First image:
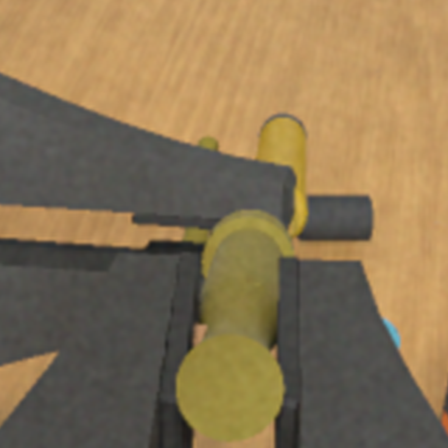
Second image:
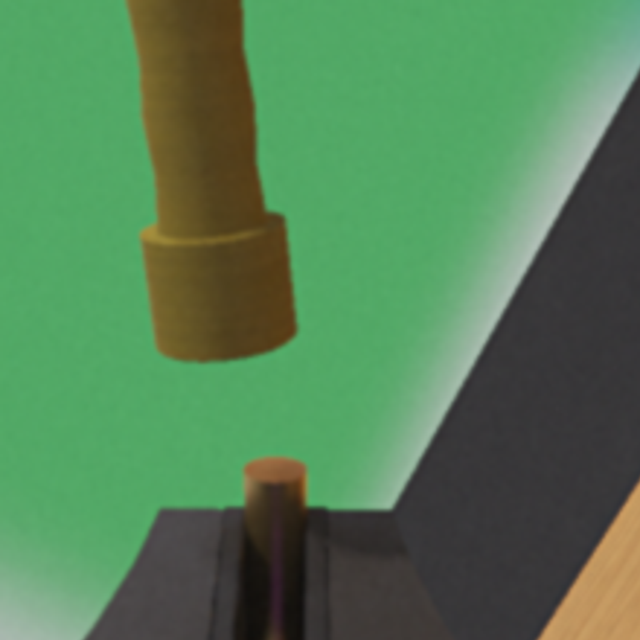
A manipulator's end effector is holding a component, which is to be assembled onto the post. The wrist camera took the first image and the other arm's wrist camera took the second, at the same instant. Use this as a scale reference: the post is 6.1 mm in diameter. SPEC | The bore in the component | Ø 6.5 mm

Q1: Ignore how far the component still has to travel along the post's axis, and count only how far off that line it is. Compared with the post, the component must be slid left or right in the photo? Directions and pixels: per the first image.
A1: Right
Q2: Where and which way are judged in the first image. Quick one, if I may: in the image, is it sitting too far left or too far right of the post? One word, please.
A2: left
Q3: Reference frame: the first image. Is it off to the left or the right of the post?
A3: left
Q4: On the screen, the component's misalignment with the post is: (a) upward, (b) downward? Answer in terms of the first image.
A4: (a) upward
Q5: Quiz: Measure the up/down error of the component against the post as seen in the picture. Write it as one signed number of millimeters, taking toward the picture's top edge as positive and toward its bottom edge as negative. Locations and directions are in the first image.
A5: +4 mm
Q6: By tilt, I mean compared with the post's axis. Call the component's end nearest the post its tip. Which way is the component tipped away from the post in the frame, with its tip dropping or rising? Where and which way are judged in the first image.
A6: dropping
